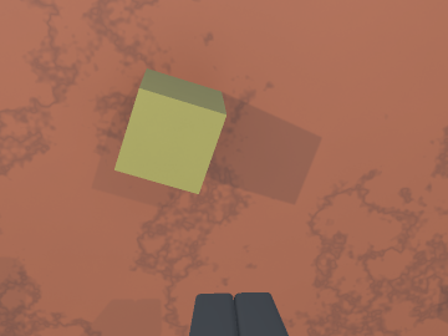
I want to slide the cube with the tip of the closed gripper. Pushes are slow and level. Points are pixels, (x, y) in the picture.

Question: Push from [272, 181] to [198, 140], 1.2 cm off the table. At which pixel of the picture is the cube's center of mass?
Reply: [171, 128]

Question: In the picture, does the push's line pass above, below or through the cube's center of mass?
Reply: Through it

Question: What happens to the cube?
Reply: It slides along with almost no turn.
